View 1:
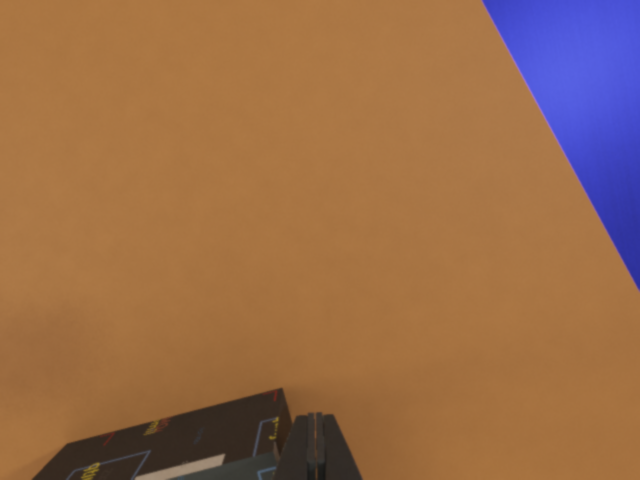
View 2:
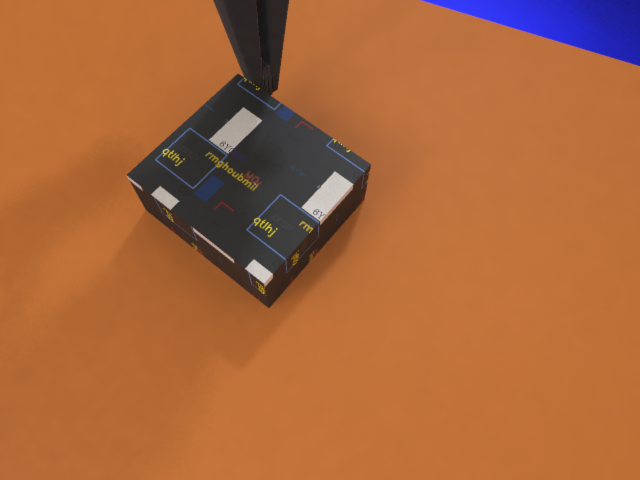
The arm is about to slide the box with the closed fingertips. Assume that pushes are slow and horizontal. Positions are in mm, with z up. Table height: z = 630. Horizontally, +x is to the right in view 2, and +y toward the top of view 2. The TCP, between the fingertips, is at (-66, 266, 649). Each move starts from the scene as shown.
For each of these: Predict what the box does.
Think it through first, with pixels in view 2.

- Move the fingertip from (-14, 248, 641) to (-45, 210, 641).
Center of mass: (253, 188)
Path: (362, 128) to (302, 191)
Looking along the push, its line passes 17 mm left of the center of mass.
Pushing on the left turns it clockwise.
Answer: It slides, and turns clockwise by about 20° (seen from above).

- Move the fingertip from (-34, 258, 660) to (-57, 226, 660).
Center of mass: (253, 188)
Path: (326, 88) to (278, 142)
The line of the push goes through the center of mass.
That leaves almost no lever to turn it.
Answer: It slides along with almost no turn.
